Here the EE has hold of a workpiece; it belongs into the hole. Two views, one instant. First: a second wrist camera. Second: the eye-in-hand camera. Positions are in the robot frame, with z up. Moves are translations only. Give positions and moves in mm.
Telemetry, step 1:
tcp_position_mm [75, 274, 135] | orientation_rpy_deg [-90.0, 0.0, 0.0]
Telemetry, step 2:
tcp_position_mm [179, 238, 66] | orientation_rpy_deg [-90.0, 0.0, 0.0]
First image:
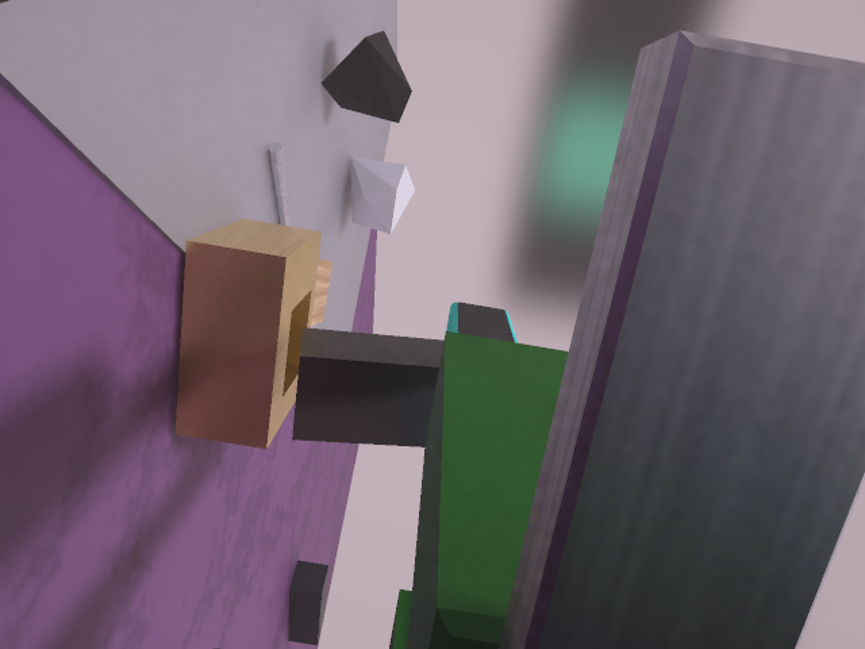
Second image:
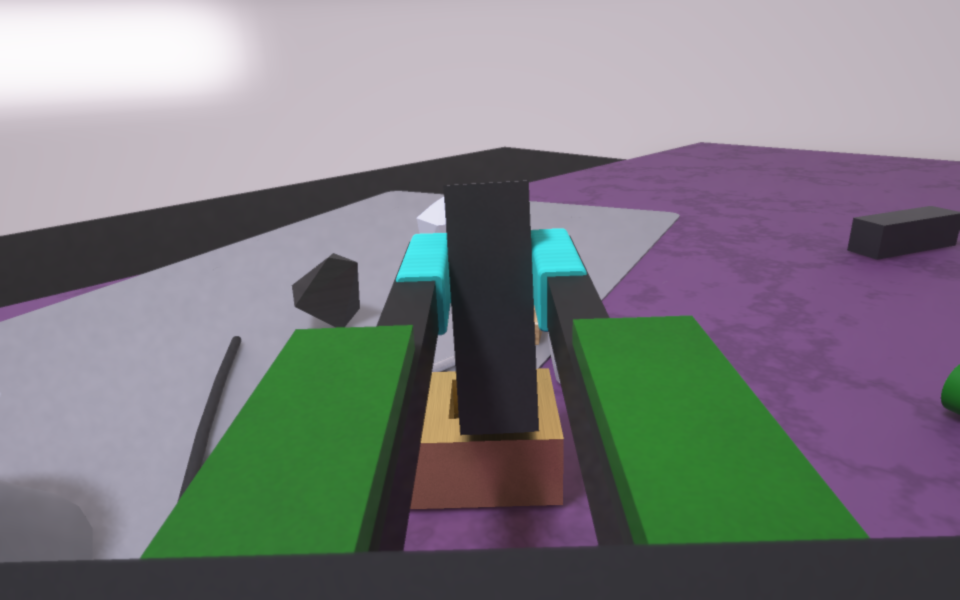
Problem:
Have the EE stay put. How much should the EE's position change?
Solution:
[0, 0, 0]
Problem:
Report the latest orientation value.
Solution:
[-90.0, 0.0, 0.0]
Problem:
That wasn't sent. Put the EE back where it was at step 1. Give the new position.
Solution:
[75, 274, 135]
